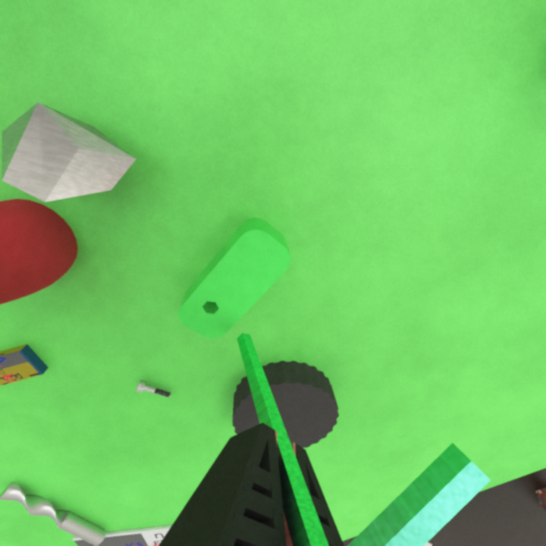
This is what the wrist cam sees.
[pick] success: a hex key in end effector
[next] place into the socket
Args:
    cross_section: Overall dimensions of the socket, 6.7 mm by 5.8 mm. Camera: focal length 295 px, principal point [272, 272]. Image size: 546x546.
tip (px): [244, 339]
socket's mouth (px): [210, 307]
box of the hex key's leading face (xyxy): [236, 332, 251, 345]
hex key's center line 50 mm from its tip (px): [274, 434]
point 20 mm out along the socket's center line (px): [203, 341]
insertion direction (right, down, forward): [-0.07, -0.47, 0.88]
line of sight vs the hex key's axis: 28°
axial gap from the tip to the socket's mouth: 0.8 cm
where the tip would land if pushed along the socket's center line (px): [244, 326]
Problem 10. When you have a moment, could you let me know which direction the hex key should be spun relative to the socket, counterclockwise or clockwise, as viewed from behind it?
Counterclockwise
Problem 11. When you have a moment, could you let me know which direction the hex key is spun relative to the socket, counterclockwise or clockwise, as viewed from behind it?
Clockwise
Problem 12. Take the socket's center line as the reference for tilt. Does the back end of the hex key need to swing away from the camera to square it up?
Yes
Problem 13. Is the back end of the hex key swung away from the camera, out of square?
No
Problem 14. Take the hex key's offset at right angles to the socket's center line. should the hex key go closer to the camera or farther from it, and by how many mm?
closer to the camera, 8 mm
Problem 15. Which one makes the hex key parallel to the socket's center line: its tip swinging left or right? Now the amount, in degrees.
right, 8°
